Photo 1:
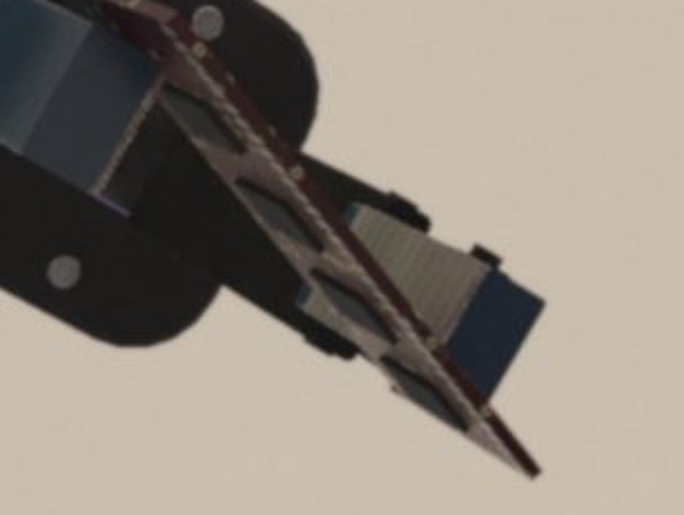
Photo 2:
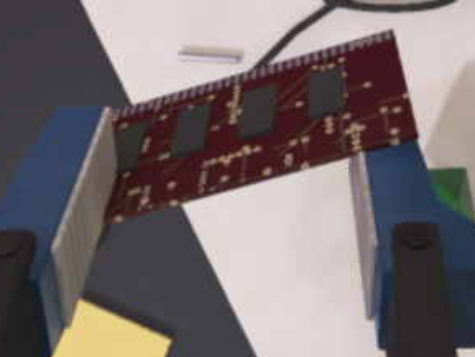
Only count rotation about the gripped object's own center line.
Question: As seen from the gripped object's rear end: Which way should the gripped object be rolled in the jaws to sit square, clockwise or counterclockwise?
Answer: Clockwise
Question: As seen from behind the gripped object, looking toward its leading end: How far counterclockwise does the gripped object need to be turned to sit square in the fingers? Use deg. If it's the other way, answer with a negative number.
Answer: -18.8
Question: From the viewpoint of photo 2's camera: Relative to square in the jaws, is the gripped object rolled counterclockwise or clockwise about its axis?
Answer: Counterclockwise
